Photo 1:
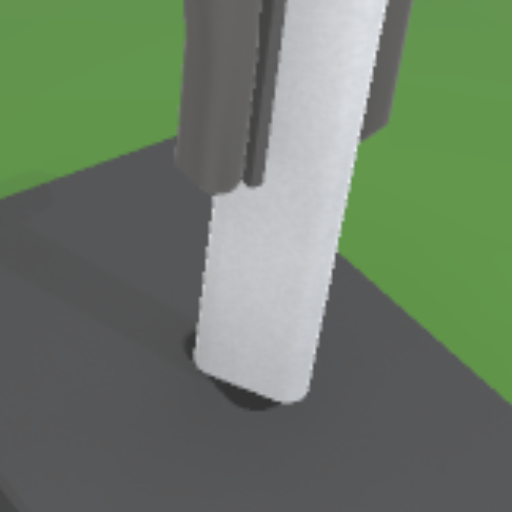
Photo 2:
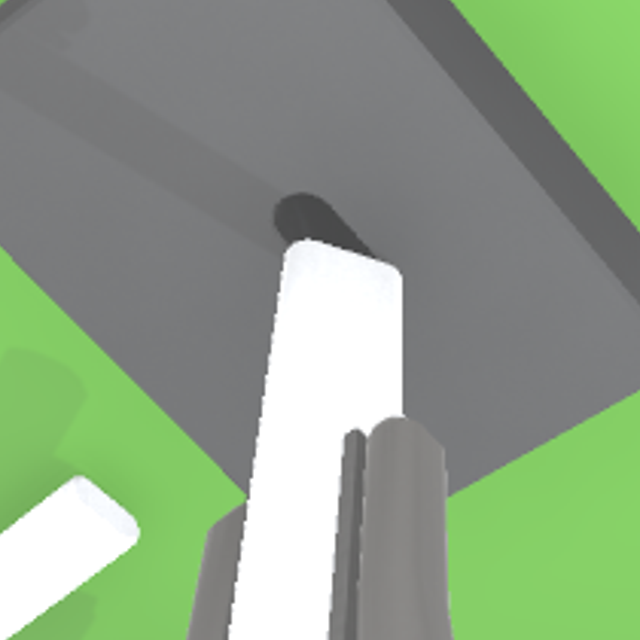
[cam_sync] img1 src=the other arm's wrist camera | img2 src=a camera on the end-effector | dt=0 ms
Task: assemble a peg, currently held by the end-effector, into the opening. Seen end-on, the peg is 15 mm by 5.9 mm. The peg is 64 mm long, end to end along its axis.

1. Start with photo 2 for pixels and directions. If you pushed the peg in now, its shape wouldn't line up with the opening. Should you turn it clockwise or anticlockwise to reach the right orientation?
Turn it clockwise.
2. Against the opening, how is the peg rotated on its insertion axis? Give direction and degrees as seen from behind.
Anticlockwise 31.2°
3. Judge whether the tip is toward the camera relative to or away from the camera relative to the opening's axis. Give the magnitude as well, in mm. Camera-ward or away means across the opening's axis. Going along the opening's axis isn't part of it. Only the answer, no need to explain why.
2.0 mm away
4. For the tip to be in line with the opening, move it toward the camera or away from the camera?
Toward
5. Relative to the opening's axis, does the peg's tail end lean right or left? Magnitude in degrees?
3.1° right
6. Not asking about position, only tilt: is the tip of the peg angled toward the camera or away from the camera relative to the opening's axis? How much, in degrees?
0.8° toward
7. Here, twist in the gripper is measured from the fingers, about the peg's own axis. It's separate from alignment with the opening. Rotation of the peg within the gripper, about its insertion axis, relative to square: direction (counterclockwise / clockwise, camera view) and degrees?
counterclockwise, 31.2°
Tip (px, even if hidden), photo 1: x=250, y=376
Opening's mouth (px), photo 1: x=234, y=365
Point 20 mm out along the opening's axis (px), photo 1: x=243, y=242
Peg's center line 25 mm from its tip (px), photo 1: x=275, y=223
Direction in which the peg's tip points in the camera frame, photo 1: [-0.09, 0.71, 0.70]
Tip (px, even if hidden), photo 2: x=343, y=267
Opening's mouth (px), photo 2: x=327, y=247
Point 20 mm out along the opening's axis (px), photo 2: x=307, y=354
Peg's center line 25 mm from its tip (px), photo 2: x=333, y=414
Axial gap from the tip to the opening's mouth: 0.5 mm
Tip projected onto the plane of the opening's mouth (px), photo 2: x=344, y=264
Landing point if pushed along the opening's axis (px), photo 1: x=249, y=379
